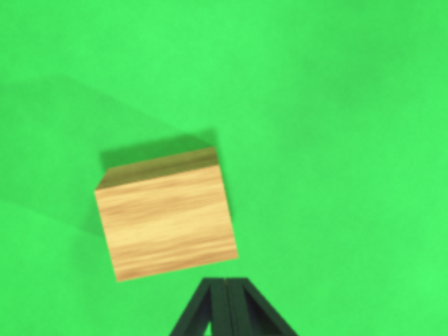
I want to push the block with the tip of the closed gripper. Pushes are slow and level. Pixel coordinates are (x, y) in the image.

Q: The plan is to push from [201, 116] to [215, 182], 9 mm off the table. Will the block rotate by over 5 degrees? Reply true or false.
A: true
